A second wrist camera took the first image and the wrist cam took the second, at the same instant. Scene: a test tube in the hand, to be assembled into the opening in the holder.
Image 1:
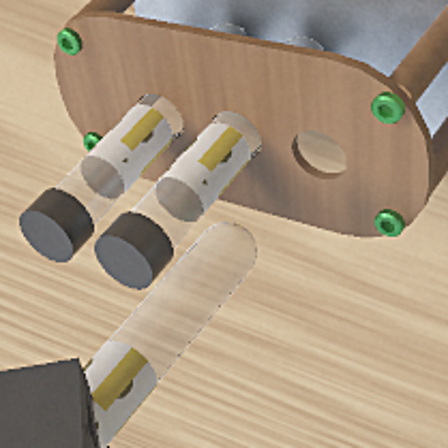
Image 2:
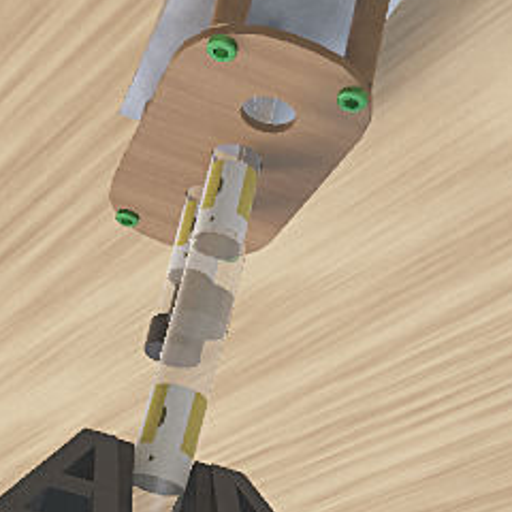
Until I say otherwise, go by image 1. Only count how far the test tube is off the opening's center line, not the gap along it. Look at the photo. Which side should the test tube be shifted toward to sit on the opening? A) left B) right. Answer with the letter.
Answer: B
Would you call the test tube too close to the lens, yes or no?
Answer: Yes
